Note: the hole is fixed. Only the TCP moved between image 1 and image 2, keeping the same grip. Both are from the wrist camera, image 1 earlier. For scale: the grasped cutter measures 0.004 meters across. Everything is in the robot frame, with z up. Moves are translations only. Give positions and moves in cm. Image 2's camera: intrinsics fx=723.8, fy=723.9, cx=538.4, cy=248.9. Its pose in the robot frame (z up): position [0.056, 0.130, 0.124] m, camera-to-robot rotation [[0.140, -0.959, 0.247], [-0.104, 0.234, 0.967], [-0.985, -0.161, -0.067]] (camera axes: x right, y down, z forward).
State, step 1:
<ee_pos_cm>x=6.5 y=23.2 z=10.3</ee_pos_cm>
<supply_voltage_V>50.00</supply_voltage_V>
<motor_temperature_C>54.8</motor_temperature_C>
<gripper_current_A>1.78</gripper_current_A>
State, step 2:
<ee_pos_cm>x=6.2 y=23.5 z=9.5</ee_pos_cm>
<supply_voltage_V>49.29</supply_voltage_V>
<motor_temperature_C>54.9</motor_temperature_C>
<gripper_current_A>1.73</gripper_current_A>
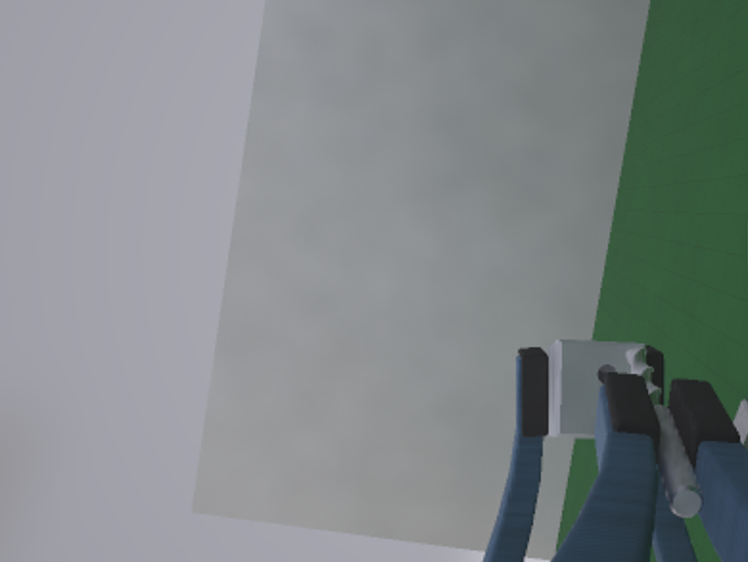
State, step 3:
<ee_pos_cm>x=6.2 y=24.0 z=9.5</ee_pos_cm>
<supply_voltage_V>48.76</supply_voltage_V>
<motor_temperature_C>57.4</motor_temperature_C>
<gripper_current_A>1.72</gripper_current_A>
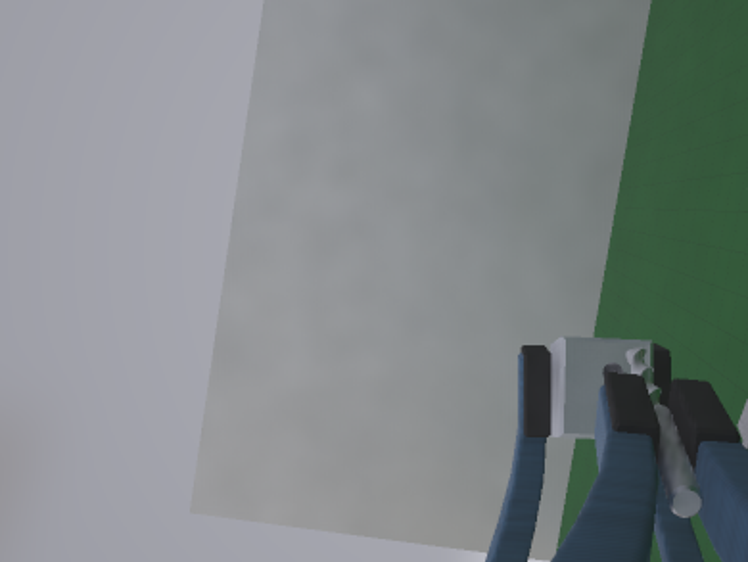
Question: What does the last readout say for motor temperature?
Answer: 57.4 C

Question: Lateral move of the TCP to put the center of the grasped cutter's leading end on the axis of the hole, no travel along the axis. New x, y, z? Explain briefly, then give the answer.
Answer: Now at x=6.2 y=24.0 z=9.5
Move by x=-0.3 y=0.0 z=0.0
x: 6.2 - 0.3 = 5.9
y: 24.0 + 0.0 = 24.0
z: 9.5 + 0.0 = 9.5
Answer: x=5.9 y=24.0 z=9.5

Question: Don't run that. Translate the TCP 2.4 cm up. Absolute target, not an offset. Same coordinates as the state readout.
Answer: x=6.2 y=24.0 z=11.9
